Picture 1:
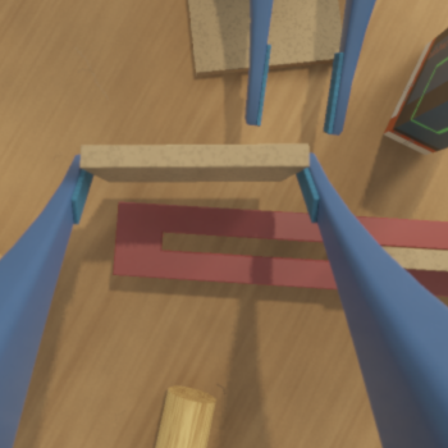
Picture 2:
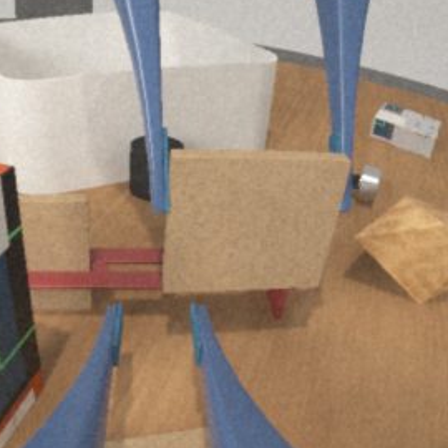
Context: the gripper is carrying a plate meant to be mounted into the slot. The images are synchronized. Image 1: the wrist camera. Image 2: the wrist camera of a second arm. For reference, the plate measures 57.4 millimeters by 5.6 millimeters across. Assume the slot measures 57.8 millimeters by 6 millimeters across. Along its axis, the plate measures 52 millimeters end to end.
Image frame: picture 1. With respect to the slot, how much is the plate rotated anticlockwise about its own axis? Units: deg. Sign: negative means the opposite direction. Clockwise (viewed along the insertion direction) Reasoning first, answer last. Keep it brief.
Across its leading end, its midline runs from (109, 174) to (281, 173)
Matched to the slot, that would run from (109, 168) to (280, 178)
So it's rolled about 4° anticlockwise
Final answer: 4
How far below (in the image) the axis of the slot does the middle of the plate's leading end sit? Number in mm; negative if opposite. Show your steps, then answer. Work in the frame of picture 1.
Leading end at (194, 173), slot at (246, 246)
Gap along the axis ≈ 8.9 mm
Pushed straight in, it lands at (194, 176)
Its miss has a component of 70.5 px toward the top of the picture
Scale that way ≈ 2.91 px/mm
Offset = 70.5 / 2.91 = 24.2 mm
Final answer: -24.2
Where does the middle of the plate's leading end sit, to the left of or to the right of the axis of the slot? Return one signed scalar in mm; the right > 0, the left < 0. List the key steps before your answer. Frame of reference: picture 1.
Leading end at (194, 173), slot at (246, 246)
Gap along the axis ≈ 8.9 mm
Pushed straight in, it lands at (194, 176)
Its miss has a component of 51.2 px to the left
Scale that way ≈ 2.9 px/mm
Offset = 51.2 / 2.9 = 17.7 mm
Final answer: -17.7
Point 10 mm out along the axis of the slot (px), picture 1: (249, 247)
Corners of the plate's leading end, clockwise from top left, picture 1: (109, 165), (280, 164), (281, 181), (108, 182)
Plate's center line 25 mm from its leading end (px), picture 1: (194, 166)
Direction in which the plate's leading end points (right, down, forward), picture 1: [0.03, 0.14, 0.99]
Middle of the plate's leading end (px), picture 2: (242, 285)
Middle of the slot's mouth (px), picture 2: (181, 266)
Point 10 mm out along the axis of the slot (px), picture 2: (183, 245)
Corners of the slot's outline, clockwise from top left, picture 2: (108, 261), (250, 262), (253, 271), (108, 270)
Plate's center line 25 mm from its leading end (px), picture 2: (252, 226)
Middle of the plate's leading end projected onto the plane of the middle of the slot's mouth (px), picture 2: (238, 304)
